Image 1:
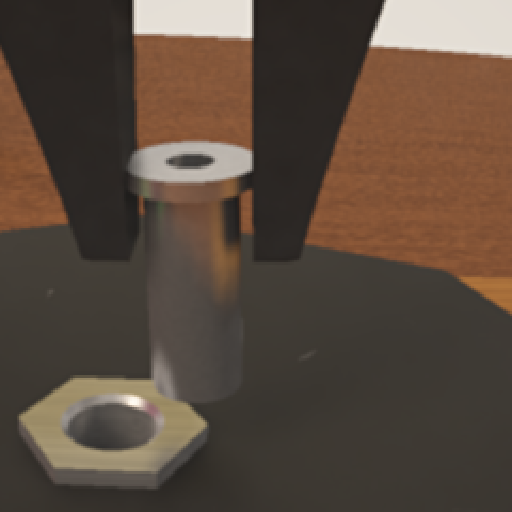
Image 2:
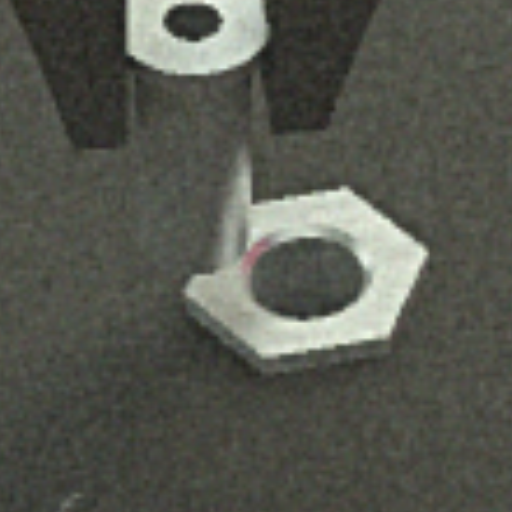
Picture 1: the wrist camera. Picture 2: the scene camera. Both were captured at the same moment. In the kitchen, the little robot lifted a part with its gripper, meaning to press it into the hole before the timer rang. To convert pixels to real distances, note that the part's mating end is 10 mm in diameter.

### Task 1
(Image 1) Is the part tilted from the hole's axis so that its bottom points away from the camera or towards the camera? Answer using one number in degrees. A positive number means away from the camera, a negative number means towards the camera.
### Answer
0
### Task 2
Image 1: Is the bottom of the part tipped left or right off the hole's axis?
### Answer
Right
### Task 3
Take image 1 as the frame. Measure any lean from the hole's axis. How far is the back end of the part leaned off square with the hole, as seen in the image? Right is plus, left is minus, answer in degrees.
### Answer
-4°
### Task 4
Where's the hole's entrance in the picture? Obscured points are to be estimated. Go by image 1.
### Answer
[112, 421]
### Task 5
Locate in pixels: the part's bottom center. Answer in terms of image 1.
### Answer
[197, 379]
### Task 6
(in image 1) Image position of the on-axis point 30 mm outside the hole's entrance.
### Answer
[110, 174]
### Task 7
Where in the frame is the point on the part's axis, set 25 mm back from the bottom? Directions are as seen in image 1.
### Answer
[190, 166]
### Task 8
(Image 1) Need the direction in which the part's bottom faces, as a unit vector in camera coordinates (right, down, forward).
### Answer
[0.00, 0.92, 0.38]
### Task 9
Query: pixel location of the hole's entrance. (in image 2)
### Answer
[306, 271]
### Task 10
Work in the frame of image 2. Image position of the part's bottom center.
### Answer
[194, 236]
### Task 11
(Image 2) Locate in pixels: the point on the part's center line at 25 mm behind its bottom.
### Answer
[192, 26]
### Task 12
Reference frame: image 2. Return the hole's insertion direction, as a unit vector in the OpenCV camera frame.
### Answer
[0.03, 0.73, 0.68]
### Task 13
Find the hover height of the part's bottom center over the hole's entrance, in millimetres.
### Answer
6 mm
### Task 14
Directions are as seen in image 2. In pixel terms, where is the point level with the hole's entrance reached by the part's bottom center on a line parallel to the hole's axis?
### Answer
[198, 286]
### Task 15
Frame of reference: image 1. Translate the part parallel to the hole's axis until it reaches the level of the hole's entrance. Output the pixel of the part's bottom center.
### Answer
[195, 426]
